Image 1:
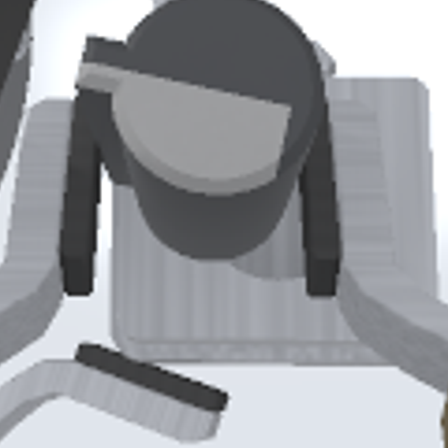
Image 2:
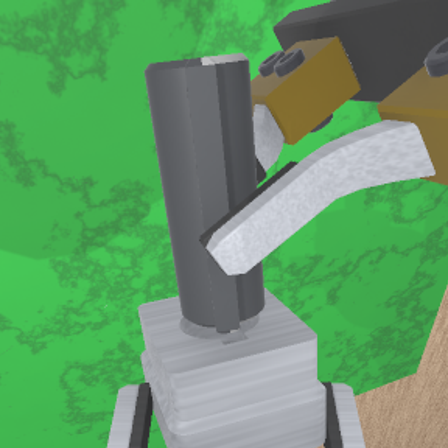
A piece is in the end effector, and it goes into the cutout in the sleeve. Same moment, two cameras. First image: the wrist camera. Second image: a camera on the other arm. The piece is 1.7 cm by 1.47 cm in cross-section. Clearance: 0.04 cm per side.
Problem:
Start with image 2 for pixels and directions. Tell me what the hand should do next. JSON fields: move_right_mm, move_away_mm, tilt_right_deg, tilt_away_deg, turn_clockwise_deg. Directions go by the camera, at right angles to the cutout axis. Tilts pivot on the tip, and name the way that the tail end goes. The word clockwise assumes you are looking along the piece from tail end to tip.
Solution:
{"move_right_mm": -1.0, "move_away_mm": 6.5, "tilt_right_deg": 0, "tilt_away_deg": 0, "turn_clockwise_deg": -13}
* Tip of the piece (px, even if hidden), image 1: [212, 187]
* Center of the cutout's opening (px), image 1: [276, 203]
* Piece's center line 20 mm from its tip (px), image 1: [214, 143]
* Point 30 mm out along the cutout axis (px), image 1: [299, 138]
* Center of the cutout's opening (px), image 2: [219, 319]
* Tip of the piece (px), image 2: [223, 310]
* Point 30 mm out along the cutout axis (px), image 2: [199, 151]
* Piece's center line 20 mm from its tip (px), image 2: [210, 193]
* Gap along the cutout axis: 4.7 mm
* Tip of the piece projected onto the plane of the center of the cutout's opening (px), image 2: [226, 334]
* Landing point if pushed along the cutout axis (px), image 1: [211, 196]
